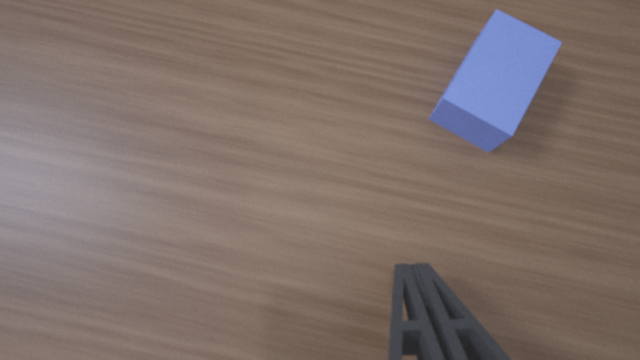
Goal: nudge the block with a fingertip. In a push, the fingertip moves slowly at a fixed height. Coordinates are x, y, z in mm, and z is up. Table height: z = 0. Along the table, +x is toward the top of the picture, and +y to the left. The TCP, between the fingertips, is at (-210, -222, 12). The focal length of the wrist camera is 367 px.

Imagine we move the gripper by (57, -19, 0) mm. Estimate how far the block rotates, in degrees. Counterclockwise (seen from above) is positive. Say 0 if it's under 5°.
-9
